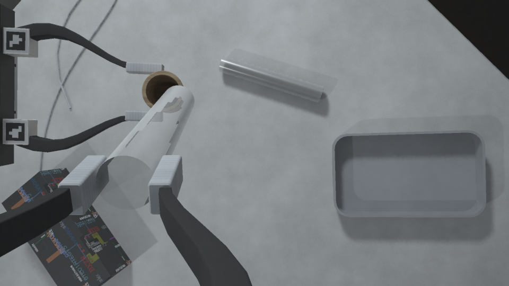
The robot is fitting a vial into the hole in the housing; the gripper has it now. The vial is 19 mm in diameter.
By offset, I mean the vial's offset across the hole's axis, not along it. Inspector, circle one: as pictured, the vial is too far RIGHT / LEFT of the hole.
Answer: Right
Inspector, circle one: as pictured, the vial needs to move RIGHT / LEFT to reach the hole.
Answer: Left
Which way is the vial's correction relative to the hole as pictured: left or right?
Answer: Left
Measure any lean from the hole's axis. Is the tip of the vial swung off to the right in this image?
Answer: Yes.
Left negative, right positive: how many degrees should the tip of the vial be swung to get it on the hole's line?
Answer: -5°
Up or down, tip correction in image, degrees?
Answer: Down 15°
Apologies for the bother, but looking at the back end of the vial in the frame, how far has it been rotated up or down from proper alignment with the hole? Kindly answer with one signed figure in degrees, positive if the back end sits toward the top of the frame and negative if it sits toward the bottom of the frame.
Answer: -15°
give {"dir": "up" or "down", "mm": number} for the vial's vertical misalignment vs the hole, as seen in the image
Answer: {"dir": "down", "mm": 6.7}
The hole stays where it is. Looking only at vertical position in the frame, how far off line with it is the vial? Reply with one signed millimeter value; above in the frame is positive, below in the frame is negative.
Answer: -6.7 mm
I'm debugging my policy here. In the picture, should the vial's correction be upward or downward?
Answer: Upward
